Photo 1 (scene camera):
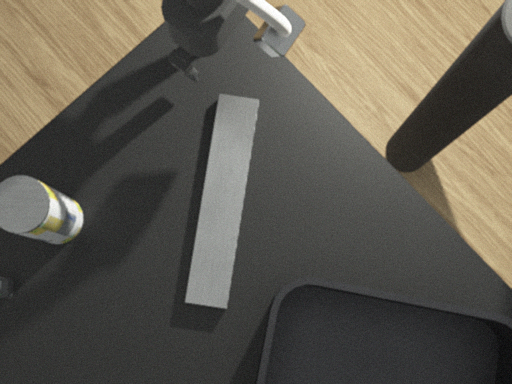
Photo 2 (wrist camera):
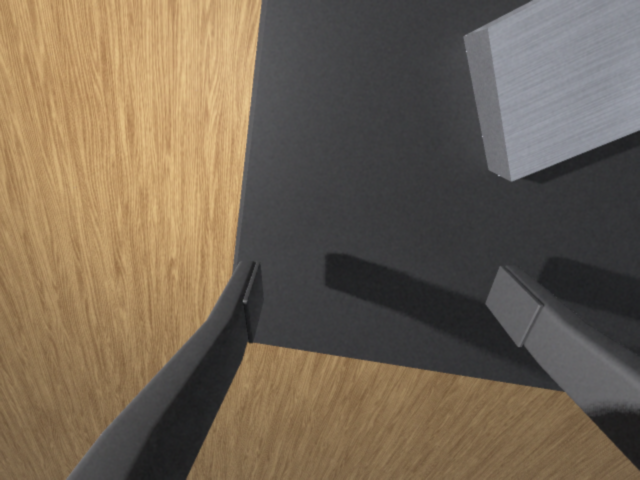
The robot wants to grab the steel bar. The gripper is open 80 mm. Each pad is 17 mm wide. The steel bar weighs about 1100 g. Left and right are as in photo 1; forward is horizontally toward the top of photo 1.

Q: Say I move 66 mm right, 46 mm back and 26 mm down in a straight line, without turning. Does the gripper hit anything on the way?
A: Yes.
